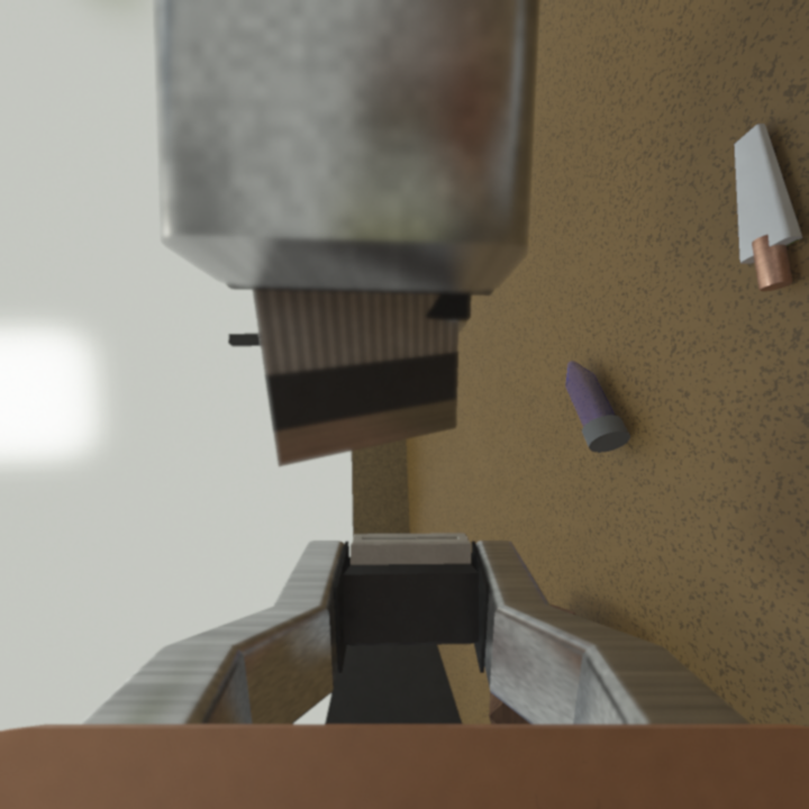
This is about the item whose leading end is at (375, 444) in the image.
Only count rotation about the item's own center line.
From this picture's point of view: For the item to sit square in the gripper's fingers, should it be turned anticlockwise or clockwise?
clockwise

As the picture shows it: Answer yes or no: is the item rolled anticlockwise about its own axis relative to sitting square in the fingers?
yes

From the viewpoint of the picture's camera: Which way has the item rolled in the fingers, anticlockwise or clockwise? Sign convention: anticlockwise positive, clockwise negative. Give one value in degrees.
24.2
